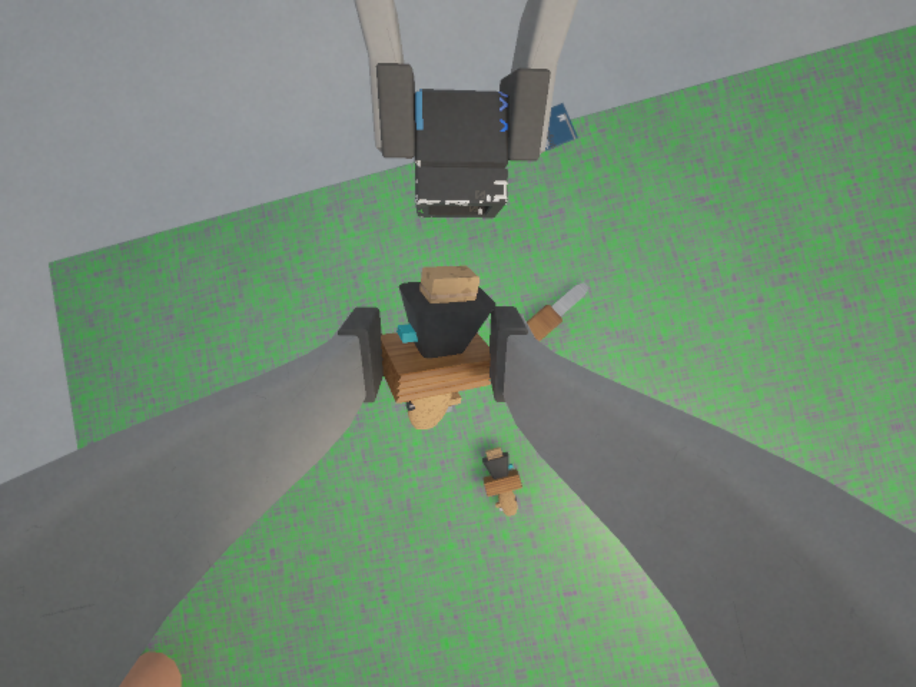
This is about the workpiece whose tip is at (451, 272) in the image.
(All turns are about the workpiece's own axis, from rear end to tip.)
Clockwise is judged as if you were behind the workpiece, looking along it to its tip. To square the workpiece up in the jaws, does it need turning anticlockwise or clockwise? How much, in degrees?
anticlockwise, 25°
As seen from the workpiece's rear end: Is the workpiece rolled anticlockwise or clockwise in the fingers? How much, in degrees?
clockwise, 25°
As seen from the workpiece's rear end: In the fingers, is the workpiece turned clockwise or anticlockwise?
clockwise
